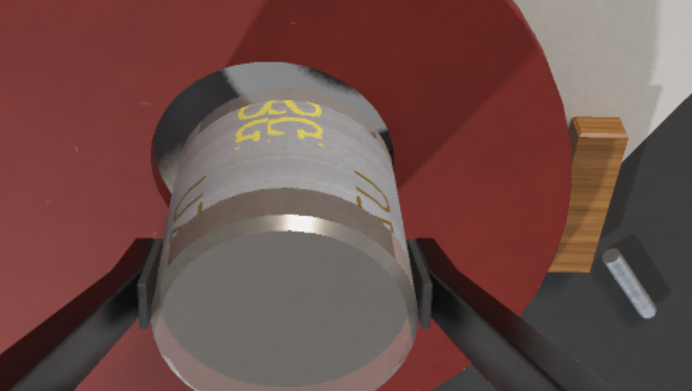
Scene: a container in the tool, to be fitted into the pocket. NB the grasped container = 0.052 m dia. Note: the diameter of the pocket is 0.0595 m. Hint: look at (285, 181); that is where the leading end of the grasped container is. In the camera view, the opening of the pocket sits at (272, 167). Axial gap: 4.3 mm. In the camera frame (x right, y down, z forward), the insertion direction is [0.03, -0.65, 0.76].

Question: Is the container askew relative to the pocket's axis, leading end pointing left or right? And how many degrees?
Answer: left, 1°

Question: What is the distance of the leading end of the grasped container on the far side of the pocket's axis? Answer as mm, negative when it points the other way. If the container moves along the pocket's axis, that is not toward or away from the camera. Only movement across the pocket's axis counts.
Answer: +0.6
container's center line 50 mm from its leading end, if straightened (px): (277, 336)
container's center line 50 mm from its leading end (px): (284, 319)
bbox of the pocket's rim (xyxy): [150, 62, 394, 256]

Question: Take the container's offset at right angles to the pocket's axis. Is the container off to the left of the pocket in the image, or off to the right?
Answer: It's off to the right.

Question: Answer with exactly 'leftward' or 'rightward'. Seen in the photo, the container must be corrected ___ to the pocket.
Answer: leftward
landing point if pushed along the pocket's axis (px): (285, 170)

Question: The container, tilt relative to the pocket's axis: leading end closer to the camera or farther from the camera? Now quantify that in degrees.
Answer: farther, 6°

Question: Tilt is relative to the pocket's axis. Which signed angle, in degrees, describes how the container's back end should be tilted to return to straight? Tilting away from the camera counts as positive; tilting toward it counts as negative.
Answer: +6°
